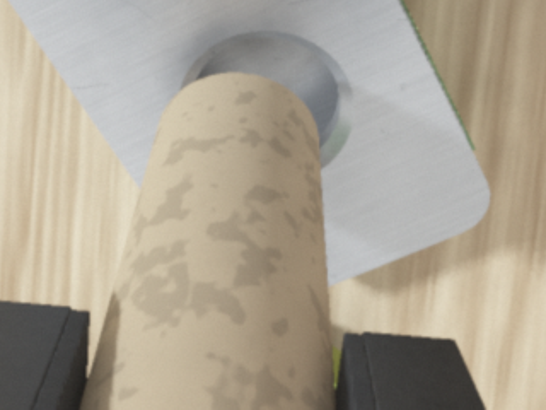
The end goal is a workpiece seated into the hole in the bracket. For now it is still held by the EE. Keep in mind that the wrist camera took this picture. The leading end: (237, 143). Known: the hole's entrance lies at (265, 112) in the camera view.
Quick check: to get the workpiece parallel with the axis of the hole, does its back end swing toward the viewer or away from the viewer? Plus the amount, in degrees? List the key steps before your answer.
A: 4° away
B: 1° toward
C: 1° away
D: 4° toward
If it were straight, the workpiece would be seen about 32° from end-on
It's seen about 36° from end-on
Its back end leans 36 - 32 = 4° away from the viewer, so its leading end points toward the viewer
Answer: D
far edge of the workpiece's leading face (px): (235, 207)
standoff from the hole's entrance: 9.5 mm
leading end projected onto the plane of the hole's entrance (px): (240, 109)
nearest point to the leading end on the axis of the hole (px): (265, 146)
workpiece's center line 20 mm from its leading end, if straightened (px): (230, 236)
